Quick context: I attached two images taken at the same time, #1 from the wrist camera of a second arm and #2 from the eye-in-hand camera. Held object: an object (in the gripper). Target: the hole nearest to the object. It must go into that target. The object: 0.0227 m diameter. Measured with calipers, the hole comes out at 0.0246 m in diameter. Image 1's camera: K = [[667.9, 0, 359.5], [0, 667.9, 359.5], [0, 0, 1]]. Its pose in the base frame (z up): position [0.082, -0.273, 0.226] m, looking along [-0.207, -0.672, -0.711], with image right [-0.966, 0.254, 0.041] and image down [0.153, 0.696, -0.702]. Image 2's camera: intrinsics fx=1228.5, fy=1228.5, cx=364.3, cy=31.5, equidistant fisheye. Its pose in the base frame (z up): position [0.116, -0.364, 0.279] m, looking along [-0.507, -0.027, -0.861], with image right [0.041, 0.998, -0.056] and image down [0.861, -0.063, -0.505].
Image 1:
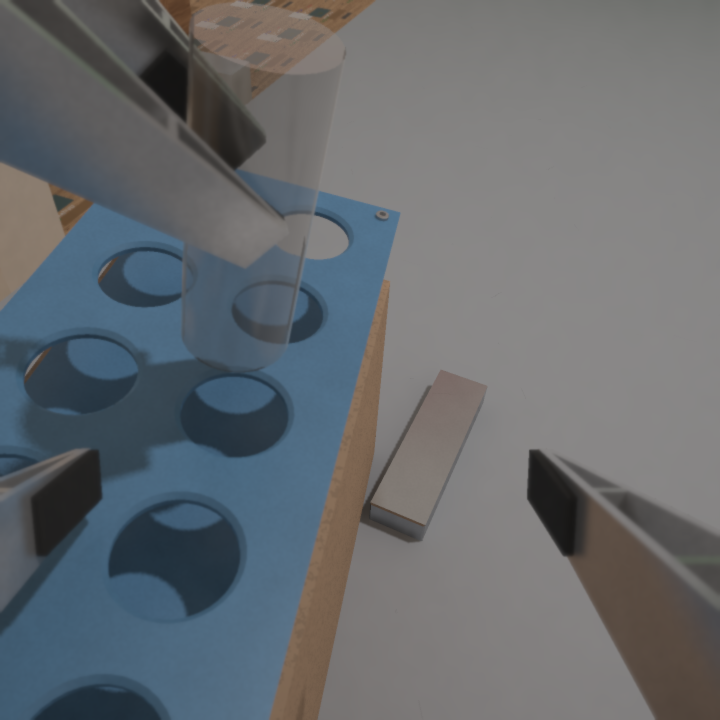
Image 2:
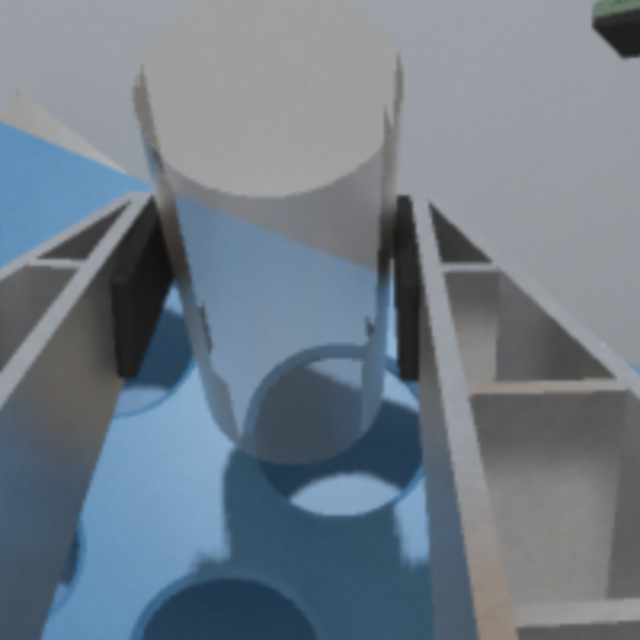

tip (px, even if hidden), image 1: [235, 335]
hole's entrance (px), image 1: [235, 409]
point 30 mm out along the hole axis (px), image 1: [242, 315]
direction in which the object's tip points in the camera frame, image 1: [-0.21, 0.66, 0.72]
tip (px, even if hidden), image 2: [294, 384]
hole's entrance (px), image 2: [339, 430]
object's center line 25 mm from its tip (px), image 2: [285, 294]
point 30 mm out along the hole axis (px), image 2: [335, 347]
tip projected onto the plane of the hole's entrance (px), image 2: [301, 432]
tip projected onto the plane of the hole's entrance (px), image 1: [231, 391]
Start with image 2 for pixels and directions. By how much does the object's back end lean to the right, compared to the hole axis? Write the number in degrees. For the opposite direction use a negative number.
+1
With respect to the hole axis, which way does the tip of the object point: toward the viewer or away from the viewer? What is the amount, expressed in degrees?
2° toward
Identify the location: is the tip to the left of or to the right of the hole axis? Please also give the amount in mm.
5.4 mm left
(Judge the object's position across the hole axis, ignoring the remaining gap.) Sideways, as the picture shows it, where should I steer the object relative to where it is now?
Further right
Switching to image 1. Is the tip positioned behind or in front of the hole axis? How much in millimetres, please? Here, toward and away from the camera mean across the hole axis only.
5.3 mm behind
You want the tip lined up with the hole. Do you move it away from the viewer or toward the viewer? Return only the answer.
toward
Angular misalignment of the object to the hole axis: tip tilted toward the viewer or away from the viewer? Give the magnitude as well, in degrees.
0°
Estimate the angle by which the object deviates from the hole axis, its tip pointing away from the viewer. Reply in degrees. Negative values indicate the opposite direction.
0
